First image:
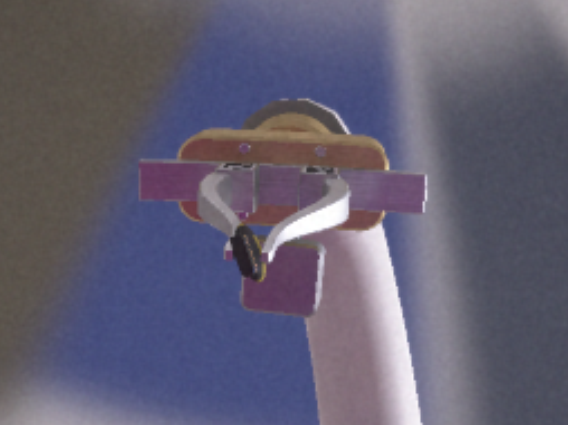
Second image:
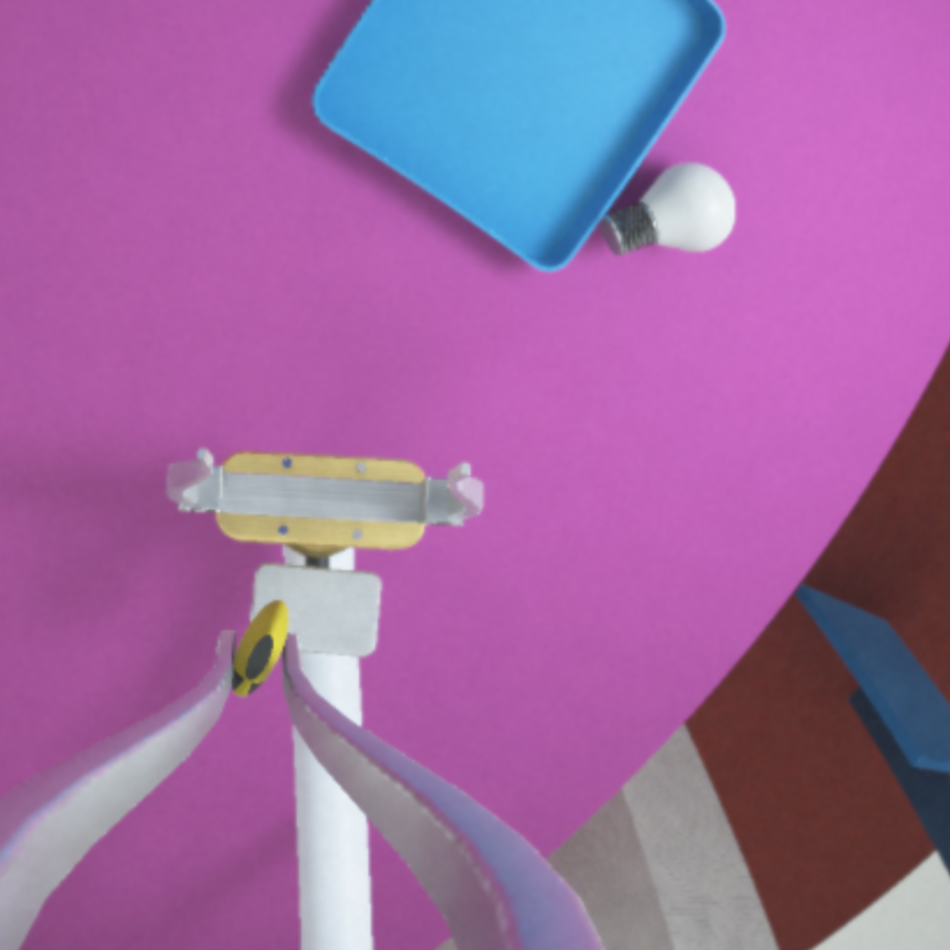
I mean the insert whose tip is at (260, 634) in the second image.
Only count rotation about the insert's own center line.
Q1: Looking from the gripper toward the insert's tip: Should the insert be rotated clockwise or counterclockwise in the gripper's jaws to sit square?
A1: counterclockwise

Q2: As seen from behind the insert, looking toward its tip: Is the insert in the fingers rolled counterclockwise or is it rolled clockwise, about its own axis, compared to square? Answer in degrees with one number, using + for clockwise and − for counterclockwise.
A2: +22

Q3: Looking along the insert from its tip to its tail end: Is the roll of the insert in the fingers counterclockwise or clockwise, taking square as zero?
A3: counterclockwise

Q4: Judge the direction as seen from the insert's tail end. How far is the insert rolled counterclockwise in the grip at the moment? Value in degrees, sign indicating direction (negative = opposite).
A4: -22
